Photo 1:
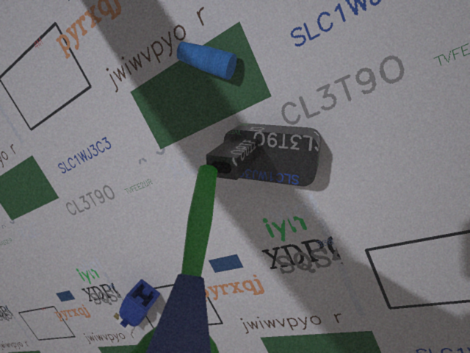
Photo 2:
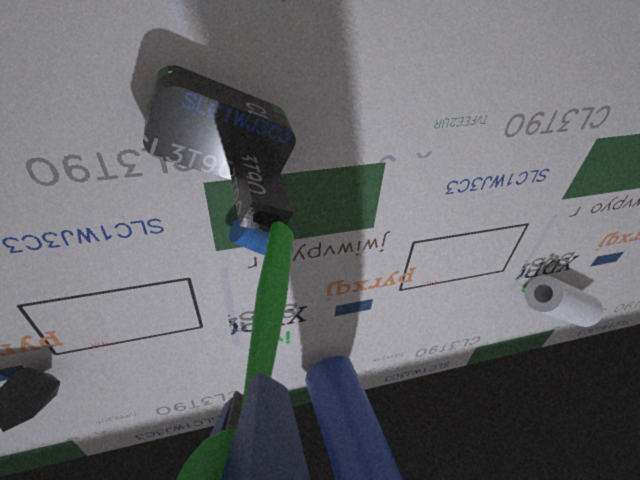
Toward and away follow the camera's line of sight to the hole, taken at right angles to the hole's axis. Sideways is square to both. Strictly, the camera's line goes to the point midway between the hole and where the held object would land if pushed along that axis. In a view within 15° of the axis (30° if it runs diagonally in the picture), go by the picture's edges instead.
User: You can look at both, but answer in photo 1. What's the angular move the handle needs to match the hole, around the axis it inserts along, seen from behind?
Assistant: 14 degrees counterclockwise
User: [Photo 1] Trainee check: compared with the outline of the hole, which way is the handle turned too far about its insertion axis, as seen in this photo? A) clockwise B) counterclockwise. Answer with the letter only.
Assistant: A
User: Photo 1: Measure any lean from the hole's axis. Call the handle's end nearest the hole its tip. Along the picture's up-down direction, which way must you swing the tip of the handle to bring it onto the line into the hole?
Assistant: Downward
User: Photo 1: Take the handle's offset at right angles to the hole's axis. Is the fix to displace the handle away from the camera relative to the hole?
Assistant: No
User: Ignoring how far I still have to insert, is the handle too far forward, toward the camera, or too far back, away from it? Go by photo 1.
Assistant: It's too far back.
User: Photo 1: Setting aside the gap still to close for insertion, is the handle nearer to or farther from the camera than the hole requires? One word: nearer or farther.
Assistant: farther
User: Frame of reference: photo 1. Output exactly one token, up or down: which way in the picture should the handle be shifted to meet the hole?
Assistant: down
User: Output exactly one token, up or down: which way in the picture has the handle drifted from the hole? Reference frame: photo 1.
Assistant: up
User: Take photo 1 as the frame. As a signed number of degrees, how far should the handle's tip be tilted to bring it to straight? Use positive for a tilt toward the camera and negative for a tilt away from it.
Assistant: +11°
